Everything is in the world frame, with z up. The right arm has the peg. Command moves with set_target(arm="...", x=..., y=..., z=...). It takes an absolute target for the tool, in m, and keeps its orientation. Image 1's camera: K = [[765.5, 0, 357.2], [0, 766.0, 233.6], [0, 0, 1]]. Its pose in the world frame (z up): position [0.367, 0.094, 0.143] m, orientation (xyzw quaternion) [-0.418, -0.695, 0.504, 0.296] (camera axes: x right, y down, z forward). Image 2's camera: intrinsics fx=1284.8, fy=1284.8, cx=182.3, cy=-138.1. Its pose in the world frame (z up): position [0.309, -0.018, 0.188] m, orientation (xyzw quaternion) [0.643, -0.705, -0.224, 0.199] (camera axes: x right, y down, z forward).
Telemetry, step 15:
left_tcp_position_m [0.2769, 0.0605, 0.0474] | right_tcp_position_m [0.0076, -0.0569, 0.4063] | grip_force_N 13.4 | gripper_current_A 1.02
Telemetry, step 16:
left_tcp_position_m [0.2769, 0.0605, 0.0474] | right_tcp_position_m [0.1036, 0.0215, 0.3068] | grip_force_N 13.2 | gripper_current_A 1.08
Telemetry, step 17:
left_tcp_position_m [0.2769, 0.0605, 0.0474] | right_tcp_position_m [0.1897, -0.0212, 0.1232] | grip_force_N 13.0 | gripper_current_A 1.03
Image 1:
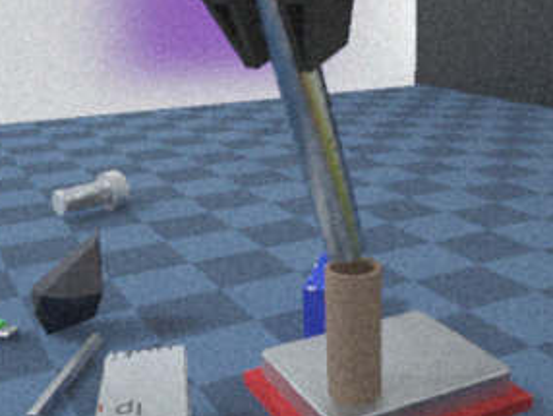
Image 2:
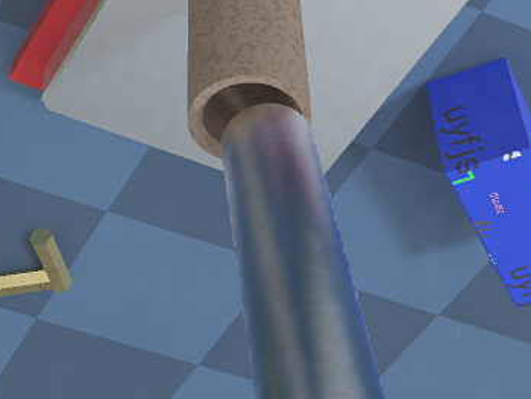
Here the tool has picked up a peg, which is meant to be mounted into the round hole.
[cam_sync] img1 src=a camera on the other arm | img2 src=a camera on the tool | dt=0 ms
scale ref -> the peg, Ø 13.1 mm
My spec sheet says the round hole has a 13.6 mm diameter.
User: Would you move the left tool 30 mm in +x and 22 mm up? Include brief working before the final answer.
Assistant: Now at [0.2769, 0.0605, 0.0474]
Move by [0.0300, 0.0000, 0.0220]
x: 0.2769 + 0.0300 = 0.3069
y: 0.0605 + 0.0000 = 0.0605
z: 0.0474 + 0.0220 = 0.0694
Final answer: set_target(arm="left", x=0.3069, y=0.0605, z=0.0694)

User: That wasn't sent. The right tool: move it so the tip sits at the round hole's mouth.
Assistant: set_target(arm="right", x=0.1900, y=-0.0189, z=0.1186)
